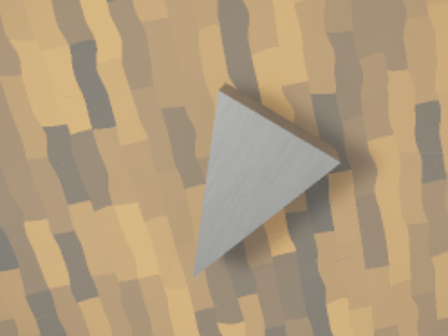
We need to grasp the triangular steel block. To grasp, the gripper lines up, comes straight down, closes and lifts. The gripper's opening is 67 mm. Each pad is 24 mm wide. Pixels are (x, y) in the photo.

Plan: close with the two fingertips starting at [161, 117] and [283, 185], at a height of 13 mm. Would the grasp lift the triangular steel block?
No.
